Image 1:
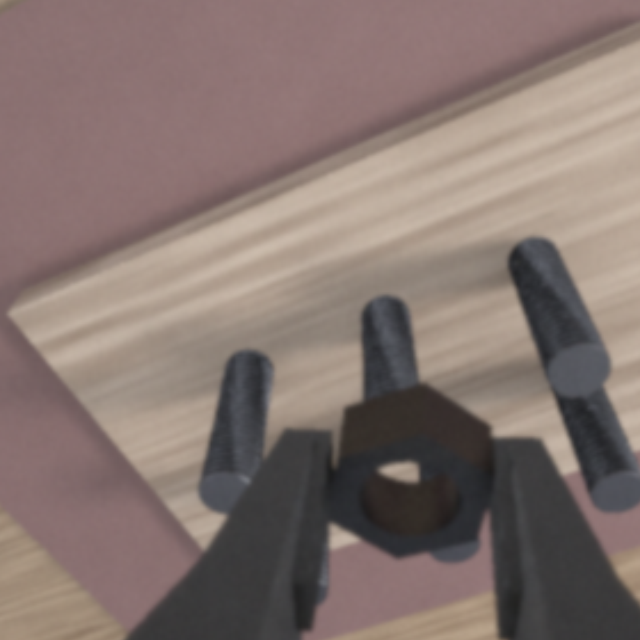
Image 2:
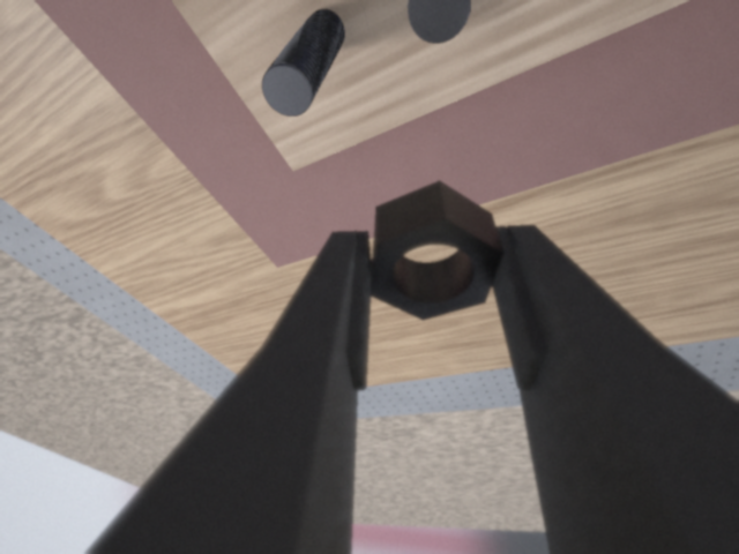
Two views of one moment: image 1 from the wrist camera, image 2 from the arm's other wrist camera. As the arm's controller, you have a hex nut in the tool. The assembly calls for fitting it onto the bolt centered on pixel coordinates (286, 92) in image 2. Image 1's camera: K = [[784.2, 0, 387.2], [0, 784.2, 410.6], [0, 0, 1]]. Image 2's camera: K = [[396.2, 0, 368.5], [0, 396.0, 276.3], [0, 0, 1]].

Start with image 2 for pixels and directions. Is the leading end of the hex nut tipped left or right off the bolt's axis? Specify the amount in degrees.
4° left
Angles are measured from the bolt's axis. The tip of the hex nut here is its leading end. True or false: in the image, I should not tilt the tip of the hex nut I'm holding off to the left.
True
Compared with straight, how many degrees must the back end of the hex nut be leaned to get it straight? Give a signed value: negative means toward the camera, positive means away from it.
+4°
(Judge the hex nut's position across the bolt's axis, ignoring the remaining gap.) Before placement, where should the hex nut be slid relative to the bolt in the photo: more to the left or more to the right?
It should be slid more to the left.
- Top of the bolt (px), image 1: (579, 372)
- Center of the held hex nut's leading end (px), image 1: (411, 446)
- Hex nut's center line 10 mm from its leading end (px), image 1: (410, 500)
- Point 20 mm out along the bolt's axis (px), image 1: (609, 443)
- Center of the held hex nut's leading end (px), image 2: (428, 235)
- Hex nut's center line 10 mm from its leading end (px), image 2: (433, 275)
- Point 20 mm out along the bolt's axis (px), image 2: (258, 135)
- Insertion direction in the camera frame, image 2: [0.13, -0.73, 0.68]
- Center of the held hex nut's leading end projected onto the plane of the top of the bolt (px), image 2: (432, 139)
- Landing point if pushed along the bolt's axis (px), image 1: (398, 317)
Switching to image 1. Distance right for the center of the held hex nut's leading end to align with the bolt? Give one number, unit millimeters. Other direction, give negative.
27.3
